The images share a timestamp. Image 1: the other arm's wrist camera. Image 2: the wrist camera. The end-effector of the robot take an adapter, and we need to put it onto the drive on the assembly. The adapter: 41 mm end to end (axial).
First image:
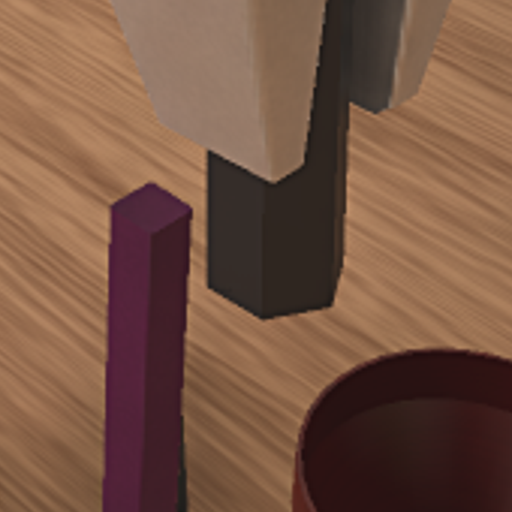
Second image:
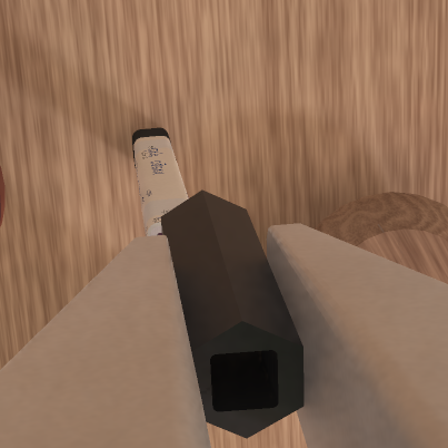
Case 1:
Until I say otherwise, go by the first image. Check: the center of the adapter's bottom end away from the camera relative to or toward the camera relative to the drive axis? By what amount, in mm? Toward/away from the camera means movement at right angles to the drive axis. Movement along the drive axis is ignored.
13.5 mm toward

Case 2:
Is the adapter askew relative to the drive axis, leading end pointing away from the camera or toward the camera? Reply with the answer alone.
toward
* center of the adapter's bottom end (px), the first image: (275, 277)
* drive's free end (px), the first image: (151, 207)
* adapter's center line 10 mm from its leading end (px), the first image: (277, 189)
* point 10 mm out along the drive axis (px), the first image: (154, 128)
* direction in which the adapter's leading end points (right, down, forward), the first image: [0.02, 0.92, 0.40]
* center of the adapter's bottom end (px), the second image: (204, 235)
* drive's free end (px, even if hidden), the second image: (197, 346)
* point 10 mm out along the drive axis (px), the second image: (203, 375)
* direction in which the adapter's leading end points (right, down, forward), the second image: [0.03, -0.39, 0.92]
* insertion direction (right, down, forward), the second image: [0.04, -0.32, 0.95]
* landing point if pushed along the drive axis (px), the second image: (202, 228)
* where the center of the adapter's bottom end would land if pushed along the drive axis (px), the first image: (273, 304)
